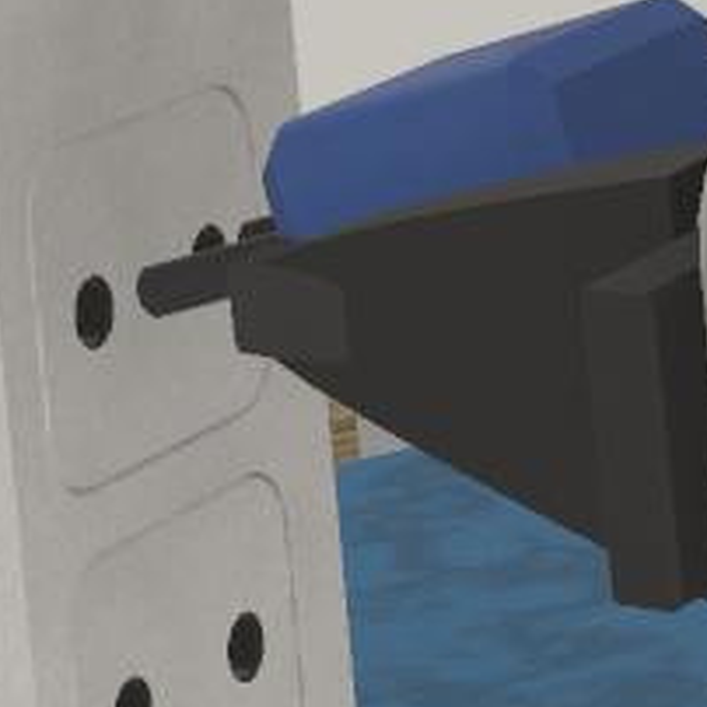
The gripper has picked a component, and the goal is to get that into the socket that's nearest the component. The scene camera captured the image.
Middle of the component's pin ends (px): [198, 270]
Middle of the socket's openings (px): [153, 285]
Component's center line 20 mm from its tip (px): [402, 214]
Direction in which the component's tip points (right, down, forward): [-0.84, 0.27, 0.48]
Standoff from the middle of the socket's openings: 5.2 mm
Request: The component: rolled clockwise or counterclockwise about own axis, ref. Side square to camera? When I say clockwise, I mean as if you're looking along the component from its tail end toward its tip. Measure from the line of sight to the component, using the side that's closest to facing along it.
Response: Counterclockwise
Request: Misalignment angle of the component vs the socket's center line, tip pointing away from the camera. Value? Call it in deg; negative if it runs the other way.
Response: -0.7
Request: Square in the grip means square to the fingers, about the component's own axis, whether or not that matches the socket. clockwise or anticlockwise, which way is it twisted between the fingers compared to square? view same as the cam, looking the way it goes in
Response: clockwise
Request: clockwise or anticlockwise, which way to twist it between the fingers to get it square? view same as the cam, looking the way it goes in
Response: anticlockwise
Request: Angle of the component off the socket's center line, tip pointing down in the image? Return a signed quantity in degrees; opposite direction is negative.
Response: 15.1
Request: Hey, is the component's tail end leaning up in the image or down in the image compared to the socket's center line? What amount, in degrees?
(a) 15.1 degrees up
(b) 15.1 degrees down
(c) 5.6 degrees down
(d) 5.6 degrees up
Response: a
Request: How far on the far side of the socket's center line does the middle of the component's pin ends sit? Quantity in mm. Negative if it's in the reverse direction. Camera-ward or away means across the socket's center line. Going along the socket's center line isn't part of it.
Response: -1.2
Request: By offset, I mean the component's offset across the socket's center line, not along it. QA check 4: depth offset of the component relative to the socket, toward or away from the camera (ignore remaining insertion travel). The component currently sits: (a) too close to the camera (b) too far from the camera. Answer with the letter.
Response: a
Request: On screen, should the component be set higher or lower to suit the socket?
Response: lower
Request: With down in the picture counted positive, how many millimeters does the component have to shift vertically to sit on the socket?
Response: 1.5 mm
